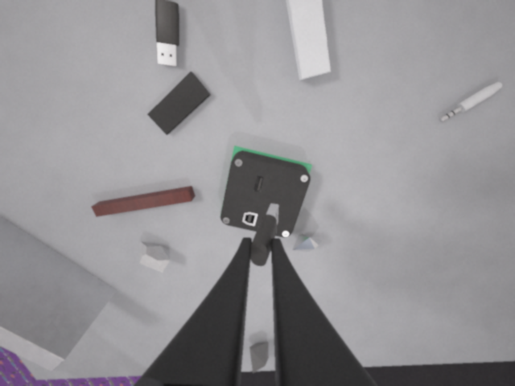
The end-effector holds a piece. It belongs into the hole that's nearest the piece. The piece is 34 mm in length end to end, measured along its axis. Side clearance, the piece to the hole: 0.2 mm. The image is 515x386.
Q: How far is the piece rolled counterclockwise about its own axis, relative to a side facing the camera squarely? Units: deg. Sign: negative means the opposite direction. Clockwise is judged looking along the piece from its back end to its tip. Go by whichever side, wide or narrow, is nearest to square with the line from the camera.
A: 15.4
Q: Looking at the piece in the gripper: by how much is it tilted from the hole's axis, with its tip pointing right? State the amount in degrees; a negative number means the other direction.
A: 13.3
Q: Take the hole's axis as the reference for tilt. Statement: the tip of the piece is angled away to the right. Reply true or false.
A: true
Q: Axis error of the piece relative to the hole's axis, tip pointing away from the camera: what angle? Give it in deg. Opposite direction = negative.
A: -4.5
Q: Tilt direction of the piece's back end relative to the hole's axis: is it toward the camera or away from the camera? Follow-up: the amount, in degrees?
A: away, 4.5 degrees
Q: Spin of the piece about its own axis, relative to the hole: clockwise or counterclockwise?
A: counterclockwise
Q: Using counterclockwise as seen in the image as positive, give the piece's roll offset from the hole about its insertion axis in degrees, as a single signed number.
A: 12.5
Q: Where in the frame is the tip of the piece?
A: [274, 213]
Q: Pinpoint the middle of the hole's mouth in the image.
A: [258, 184]
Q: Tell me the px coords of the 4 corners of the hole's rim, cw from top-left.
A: [257, 175], [264, 177], [259, 192], [253, 191]
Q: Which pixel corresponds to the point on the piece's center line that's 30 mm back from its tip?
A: [260, 248]
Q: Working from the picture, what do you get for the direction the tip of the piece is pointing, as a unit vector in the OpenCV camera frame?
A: [0.26, -0.44, 0.86]
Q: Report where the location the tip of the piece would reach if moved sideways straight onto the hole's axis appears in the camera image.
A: [256, 211]
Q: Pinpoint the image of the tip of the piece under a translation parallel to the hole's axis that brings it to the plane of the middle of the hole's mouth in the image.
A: [272, 185]
